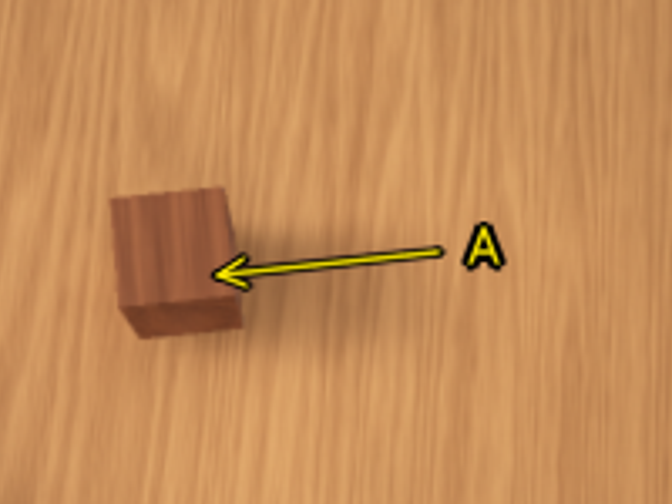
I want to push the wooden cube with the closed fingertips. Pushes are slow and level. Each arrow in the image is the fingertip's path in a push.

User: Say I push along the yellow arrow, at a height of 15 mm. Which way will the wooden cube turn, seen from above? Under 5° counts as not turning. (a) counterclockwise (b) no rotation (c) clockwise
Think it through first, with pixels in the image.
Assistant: The push goes from (439, 251) to (218, 275).
In the image, it goes mostly left.
The center of mass is at (179, 266). Projected to the push's height, it's at (176, 258).
The push's line passes below the center of mass.
Pushing left, below the center of mass, turns it clockwise.
Answer: c
